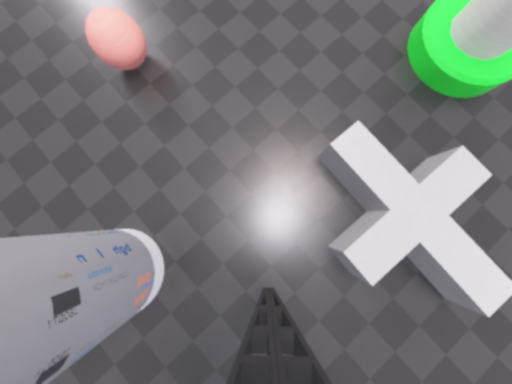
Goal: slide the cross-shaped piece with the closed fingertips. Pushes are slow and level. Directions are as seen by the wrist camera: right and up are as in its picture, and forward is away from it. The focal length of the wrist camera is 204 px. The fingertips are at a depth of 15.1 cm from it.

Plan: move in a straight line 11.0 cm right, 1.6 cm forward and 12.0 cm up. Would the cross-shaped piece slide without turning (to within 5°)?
No

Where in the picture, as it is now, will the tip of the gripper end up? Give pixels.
(401, 137)

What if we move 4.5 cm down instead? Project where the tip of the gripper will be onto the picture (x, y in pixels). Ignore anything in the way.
(268, 355)

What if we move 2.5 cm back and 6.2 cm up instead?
(270, 213)
